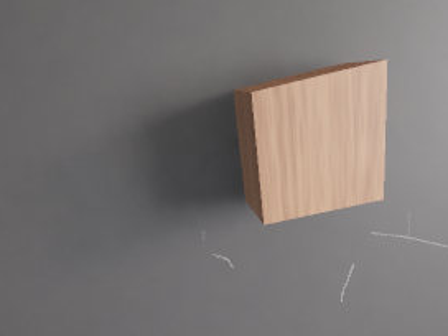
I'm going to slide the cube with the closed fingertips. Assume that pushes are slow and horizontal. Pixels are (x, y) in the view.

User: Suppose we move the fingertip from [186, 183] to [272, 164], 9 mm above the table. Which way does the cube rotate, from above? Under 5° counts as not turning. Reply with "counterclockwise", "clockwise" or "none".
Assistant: counterclockwise
